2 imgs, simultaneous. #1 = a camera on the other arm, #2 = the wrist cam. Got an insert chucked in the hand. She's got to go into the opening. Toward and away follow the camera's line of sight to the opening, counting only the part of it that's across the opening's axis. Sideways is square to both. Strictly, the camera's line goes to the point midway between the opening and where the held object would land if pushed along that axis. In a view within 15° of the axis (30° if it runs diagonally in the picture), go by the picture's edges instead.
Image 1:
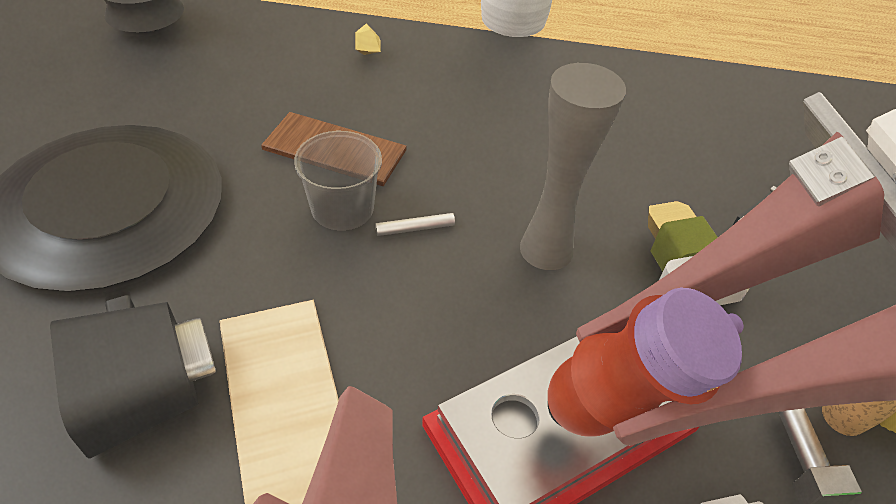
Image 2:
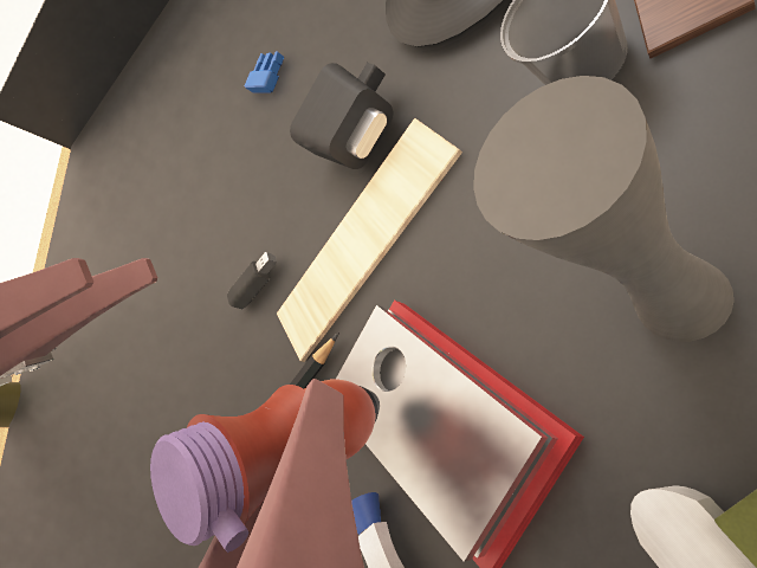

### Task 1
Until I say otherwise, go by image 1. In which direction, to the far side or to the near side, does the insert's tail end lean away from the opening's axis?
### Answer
near side

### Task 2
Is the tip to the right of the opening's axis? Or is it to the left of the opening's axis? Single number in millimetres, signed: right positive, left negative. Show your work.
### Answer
Tip at x=559, y=411, opening at x=515, y=415
Gap along the axis ≈ 12.1 mm
Pushed straight in, it lands at x=553, y=425
Its miss has a component of 39.7 px right
Scale that way ≈ 2.64 px/mm
Offset = 39.7 / 2.64 = 15.0 mm
Answer: 15.0

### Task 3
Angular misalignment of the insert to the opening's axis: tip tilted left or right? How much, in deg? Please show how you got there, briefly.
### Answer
Tip at x=559, y=411
50 mm back along its center line: x=642, y=366
If it were straight, that would be at x=587, y=336
The difference has a component of 61.1 px right
At about 3.29 px/mm, that's 61.1 / 3.29 = 18.6 mm
Its tail end leans asin(18.6 / 50) = 22° that way, so its tip points left
Answer: left, 22 deg

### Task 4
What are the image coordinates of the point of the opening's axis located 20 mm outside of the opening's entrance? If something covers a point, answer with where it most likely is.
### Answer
x=522, y=390

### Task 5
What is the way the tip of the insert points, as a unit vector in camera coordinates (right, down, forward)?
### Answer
[-0.39, 0.47, 0.80]

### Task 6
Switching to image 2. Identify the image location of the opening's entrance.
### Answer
x=388, y=368

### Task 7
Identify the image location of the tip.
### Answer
x=370, y=402

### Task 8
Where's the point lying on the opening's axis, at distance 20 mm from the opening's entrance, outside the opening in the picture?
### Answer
x=354, y=361

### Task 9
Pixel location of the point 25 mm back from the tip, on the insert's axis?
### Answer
x=322, y=424

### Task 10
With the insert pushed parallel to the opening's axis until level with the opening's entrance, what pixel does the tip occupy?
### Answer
x=391, y=405

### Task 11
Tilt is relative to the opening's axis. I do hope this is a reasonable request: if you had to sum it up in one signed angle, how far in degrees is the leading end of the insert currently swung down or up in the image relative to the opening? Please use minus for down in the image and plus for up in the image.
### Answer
+22°

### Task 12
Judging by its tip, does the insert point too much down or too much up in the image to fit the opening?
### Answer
up

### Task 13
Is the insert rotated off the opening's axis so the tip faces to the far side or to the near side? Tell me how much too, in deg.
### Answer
far side, 3 deg

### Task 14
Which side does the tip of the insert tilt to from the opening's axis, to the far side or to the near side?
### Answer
far side
